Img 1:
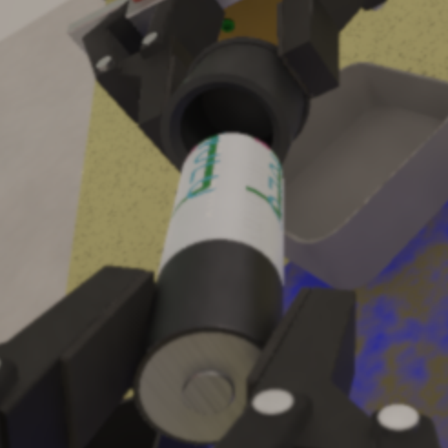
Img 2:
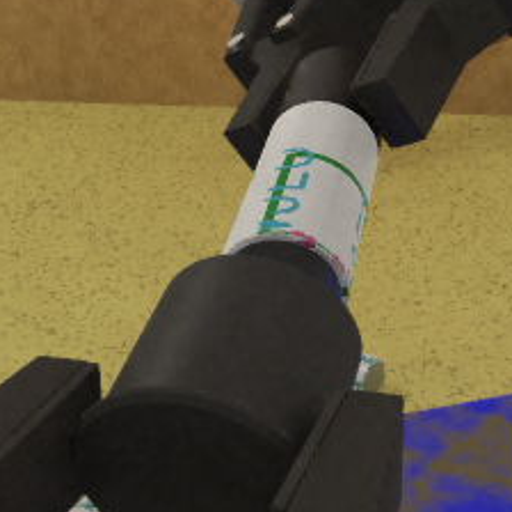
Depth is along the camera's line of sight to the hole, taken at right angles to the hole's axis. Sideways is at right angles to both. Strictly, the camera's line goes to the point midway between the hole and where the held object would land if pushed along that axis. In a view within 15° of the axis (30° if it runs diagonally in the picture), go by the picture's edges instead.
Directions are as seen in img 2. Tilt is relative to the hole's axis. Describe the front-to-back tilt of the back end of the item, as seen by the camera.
Leaning away from the camera
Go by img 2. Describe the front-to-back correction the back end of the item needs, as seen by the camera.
Leaning toward the camera
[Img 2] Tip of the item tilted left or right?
Right
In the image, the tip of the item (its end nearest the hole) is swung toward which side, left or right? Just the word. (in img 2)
right
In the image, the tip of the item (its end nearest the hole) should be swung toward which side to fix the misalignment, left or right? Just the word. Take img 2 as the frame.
left
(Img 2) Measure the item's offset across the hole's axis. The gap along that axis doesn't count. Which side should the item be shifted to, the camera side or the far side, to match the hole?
The camera side, 6 mm.
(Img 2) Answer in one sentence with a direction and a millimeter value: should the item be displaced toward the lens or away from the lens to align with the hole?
It should be displaced 6 mm toward the lens.
